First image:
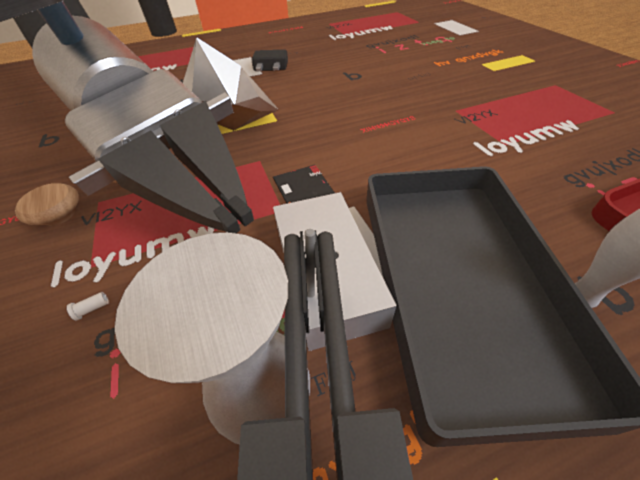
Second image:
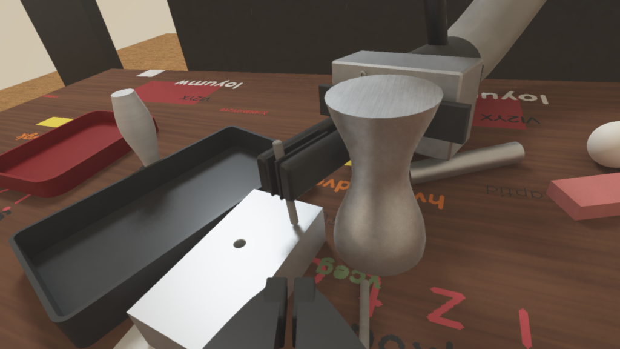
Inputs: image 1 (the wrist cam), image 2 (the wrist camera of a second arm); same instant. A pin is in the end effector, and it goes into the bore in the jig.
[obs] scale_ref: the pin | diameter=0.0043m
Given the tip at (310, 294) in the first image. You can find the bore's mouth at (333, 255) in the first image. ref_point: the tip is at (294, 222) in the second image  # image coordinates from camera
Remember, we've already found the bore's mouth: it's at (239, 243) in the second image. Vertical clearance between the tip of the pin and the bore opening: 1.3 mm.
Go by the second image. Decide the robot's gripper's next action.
Tilt the pin's rear end 2° to the right and 3° toward the viewer, pivoting on its tip. Shift the pin 28.7 mm to the left and 3.1 mm toward the viewer. Then push it straight in.
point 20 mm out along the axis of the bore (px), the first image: (333, 230)
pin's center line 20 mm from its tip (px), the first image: (310, 271)
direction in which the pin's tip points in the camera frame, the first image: [-0.01, 0.67, 0.75]
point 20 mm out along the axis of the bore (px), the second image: (230, 212)
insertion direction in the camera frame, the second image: [0.10, 0.82, 0.56]
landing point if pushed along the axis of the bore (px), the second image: (295, 224)
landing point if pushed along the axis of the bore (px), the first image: (310, 296)
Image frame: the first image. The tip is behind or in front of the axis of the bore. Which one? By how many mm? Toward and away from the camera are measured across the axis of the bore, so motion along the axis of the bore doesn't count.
25.5 mm in front
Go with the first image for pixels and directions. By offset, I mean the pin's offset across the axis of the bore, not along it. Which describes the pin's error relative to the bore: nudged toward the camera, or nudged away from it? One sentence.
It's nudged toward the camera.
